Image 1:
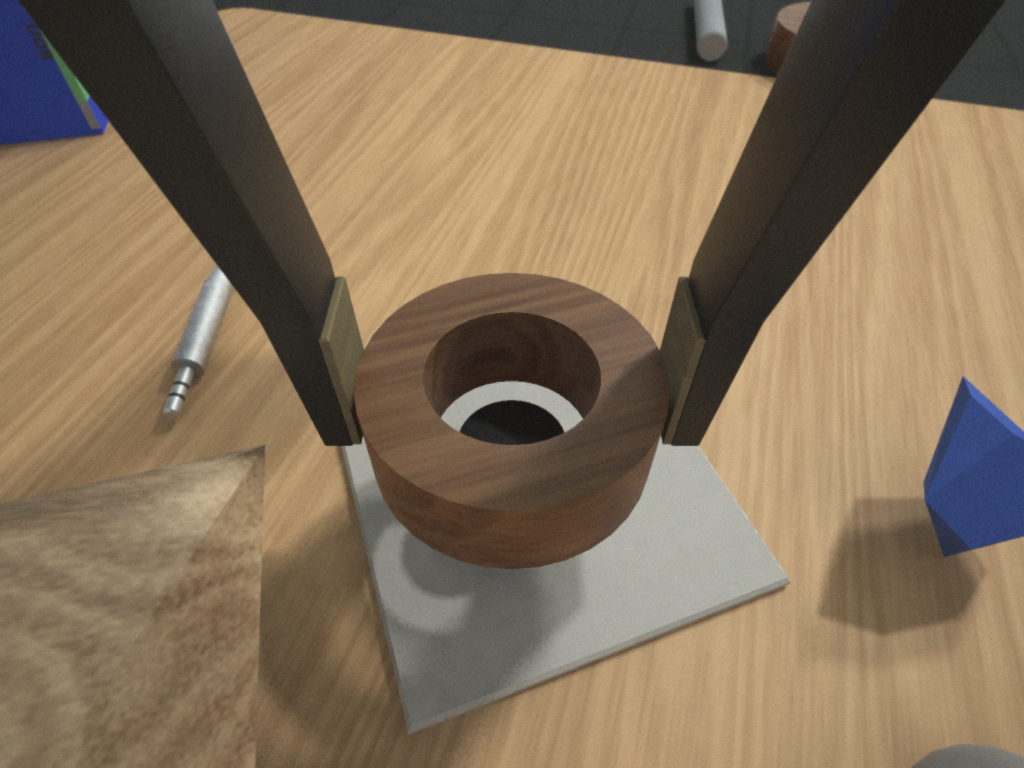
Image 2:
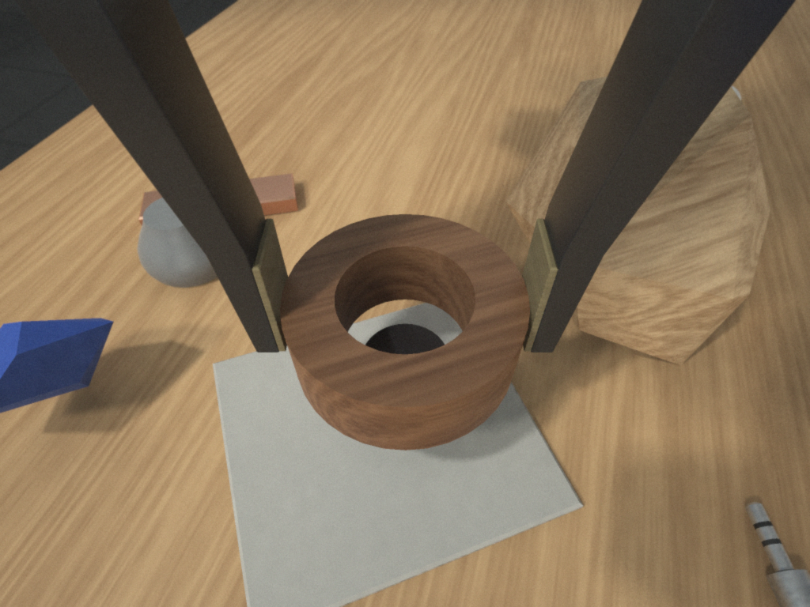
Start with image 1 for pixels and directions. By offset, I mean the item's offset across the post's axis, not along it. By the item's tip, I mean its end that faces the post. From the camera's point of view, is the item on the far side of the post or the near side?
The near side
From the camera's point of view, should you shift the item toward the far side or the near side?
The far side
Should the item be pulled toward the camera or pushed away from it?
pushed
